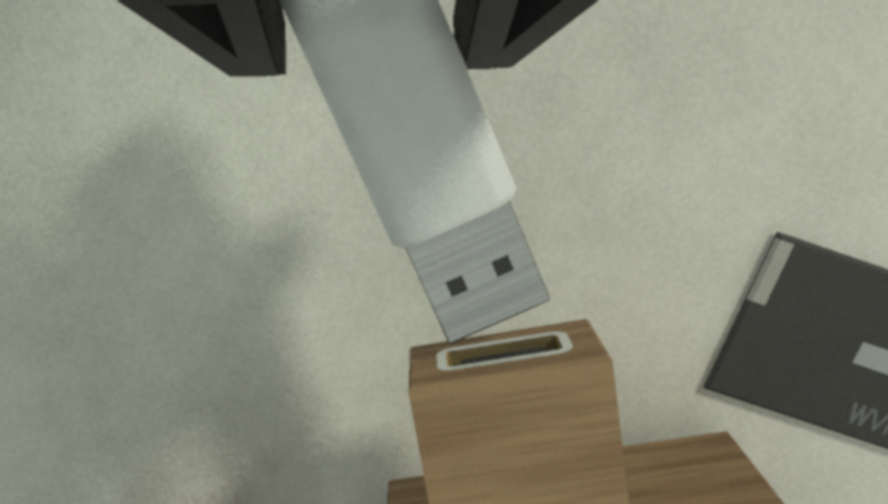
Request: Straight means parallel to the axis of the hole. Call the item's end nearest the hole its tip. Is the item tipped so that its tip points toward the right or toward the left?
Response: Its tip points toward the right.
